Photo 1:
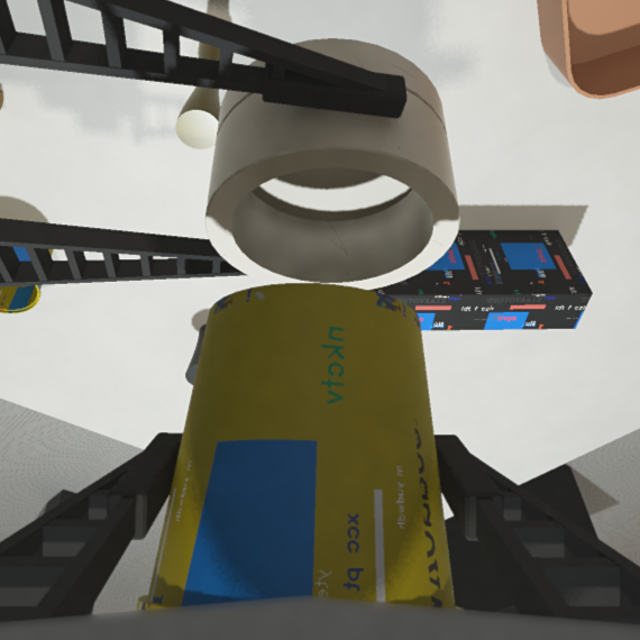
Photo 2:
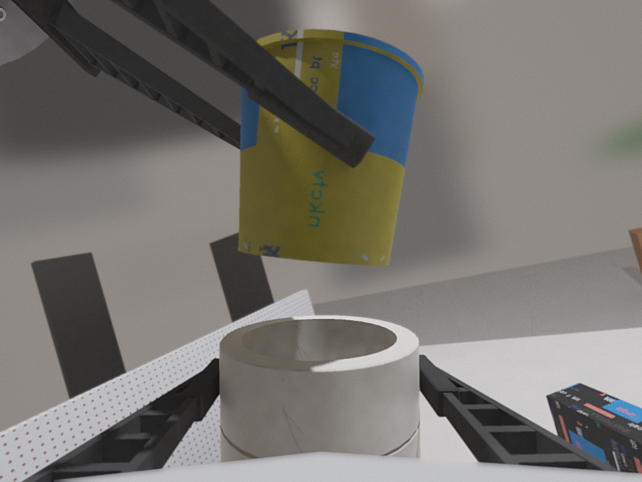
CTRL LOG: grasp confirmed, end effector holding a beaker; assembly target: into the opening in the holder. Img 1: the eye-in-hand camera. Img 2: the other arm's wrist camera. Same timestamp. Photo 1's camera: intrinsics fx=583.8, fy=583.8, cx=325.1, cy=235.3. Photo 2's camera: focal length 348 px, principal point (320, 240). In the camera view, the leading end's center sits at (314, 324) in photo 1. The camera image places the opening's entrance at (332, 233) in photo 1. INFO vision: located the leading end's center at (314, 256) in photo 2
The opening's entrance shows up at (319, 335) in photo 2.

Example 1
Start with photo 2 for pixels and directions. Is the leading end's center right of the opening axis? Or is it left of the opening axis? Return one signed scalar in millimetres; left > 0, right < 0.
1
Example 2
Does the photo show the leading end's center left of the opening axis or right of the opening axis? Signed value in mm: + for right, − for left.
-1
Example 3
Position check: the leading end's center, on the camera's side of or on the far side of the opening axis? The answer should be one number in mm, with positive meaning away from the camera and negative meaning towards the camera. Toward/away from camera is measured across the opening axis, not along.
-4
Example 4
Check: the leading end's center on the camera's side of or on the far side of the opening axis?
camera's side
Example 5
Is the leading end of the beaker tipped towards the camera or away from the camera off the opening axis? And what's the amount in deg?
1° away
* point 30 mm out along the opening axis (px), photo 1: (333, 347)
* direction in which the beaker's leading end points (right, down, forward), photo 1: [0.03, -0.88, 0.47]
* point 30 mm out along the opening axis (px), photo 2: (317, 242)
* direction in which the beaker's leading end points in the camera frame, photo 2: [-0.09, 1.00, 0.01]
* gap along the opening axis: 26 mm
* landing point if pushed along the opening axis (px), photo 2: (315, 338)
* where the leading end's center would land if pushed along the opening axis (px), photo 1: (315, 228)
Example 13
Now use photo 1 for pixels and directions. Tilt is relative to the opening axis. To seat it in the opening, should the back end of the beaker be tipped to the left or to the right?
right
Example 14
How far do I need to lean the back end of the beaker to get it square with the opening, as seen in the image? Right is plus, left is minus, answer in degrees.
2°
